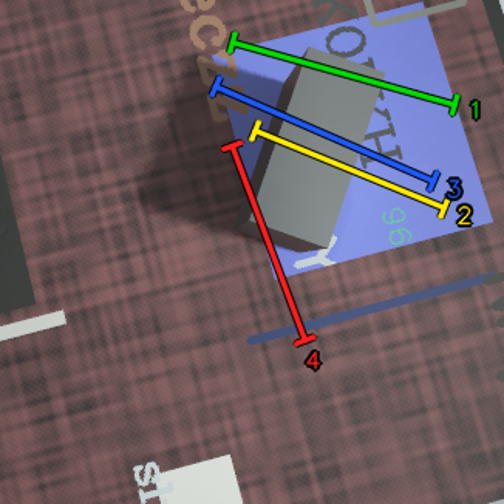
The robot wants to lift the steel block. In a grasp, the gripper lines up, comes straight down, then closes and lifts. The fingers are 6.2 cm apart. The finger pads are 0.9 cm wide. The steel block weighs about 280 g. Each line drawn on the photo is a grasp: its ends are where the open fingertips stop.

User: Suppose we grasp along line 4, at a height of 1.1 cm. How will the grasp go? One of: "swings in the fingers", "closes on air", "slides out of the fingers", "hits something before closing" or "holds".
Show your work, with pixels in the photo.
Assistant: Open fingertips: (232, 146) and (305, 340)
Way in: clear.
The fingers overlap it by 2.1 cm from their tips.
They meet a corner or a slope.
That's too steep for friction to hold.
Answer: slides out of the fingers
